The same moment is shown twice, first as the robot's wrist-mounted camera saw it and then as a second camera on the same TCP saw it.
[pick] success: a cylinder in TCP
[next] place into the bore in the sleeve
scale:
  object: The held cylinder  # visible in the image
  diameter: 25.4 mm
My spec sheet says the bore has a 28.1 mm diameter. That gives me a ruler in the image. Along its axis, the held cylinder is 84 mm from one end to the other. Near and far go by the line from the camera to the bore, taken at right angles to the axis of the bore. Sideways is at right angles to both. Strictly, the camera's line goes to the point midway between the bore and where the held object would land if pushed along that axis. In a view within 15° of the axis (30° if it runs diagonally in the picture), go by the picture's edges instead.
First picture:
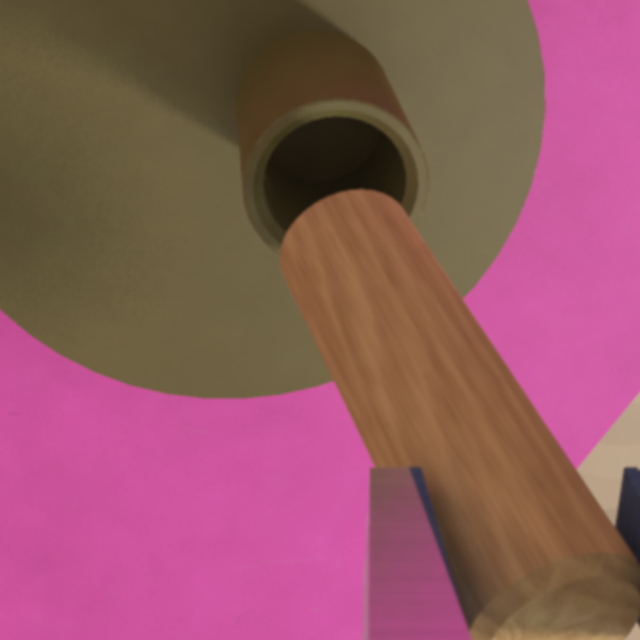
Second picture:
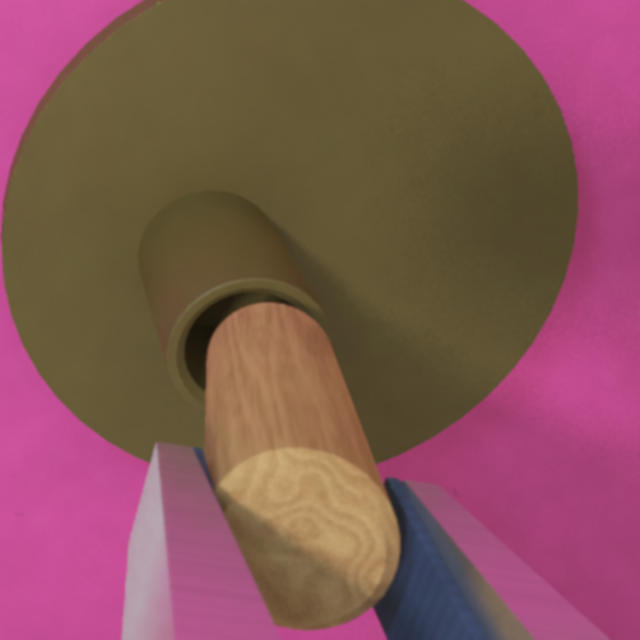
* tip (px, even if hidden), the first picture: (341, 240)
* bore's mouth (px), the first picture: (335, 187)
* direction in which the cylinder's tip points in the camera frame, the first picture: [-0.24, -0.52, 0.82]
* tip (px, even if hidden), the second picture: (269, 360)
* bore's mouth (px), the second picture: (249, 353)
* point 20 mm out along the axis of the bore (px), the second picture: (272, 405)
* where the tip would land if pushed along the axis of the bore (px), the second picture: (256, 331)
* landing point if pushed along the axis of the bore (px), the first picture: (334, 213)
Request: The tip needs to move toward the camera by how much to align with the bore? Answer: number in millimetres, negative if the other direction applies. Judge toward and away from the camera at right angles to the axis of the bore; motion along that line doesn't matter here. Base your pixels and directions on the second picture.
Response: -4.5
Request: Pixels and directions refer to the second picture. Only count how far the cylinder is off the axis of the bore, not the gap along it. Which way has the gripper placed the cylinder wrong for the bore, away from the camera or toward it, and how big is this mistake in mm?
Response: Toward the camera, 4.5 mm.
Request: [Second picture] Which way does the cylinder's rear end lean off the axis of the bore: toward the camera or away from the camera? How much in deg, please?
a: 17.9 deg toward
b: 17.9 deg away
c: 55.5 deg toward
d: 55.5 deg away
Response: a
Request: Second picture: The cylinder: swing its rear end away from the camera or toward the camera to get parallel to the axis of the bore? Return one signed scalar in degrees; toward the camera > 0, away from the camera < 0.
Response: -17.9
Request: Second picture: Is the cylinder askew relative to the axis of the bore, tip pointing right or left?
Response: right
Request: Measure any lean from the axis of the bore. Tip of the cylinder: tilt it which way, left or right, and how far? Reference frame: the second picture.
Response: 4.6° to the left
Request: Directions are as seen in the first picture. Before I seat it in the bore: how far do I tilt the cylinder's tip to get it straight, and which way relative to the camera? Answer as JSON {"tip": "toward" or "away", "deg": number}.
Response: {"tip": "away", "deg": 15.4}
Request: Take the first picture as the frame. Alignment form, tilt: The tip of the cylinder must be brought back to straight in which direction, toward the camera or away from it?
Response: The tip must be brought back 15.4° away from the camera.
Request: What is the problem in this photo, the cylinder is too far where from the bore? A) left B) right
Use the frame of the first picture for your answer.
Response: A
